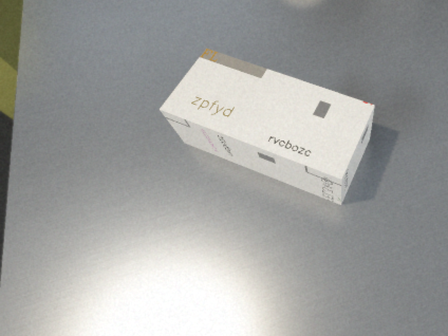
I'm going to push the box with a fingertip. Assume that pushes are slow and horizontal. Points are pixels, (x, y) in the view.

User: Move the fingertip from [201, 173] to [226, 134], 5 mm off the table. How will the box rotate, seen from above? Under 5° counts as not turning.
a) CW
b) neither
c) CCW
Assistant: a
